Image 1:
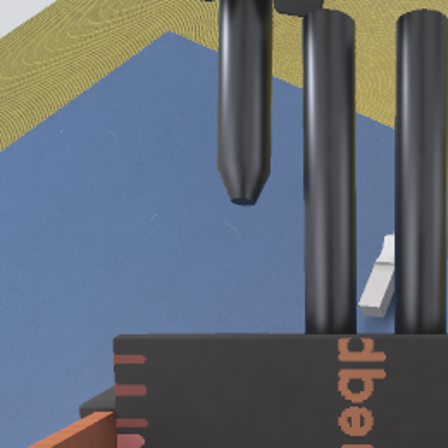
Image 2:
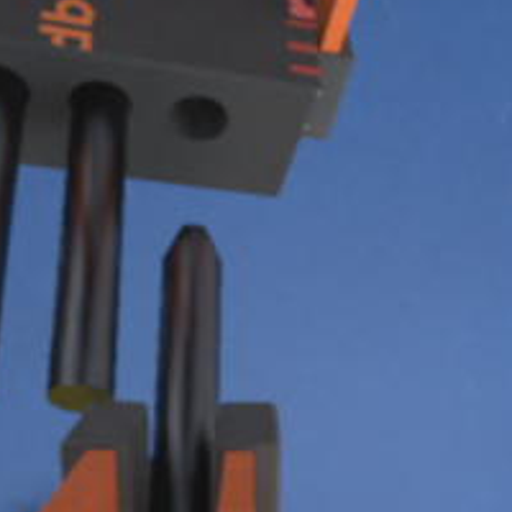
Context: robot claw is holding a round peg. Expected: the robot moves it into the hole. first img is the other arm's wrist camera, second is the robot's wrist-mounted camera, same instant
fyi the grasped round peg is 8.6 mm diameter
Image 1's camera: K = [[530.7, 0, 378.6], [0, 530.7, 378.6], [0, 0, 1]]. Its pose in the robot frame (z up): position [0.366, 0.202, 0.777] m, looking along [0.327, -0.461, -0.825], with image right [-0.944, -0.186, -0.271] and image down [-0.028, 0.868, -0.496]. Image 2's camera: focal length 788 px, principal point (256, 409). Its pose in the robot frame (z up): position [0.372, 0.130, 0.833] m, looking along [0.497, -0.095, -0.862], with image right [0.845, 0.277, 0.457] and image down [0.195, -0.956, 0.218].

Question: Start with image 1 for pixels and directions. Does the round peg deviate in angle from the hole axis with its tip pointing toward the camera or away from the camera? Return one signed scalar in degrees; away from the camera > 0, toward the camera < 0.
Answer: -4
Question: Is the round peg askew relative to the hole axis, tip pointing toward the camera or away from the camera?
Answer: Toward
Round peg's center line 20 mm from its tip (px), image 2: (188, 359)
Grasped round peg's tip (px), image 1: (243, 201)
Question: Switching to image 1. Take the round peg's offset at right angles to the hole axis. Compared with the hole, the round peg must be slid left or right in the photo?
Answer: Left
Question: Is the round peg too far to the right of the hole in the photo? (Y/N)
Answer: Y
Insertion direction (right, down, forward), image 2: [-0.03, -0.91, 0.41]
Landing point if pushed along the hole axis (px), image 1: (246, 333)
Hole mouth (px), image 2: (198, 119)
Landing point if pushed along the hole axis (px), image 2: (193, 117)
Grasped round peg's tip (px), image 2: (193, 231)
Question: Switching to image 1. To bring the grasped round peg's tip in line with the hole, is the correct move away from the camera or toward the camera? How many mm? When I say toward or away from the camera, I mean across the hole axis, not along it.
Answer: Away, 0.5 mm
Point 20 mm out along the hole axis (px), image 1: (239, 211)
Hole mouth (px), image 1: (242, 333)
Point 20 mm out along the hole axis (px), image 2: (198, 224)
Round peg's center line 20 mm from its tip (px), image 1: (245, 79)
